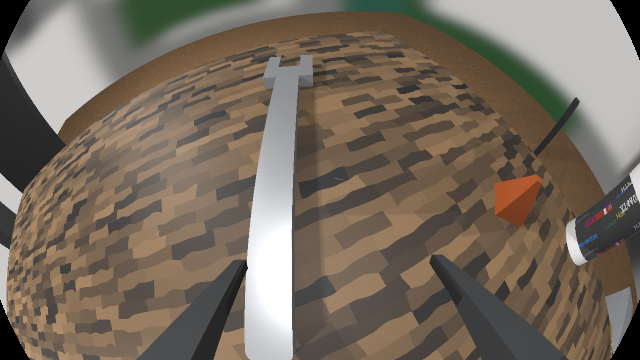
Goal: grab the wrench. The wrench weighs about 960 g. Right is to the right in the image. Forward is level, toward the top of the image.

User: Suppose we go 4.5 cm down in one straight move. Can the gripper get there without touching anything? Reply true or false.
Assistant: false
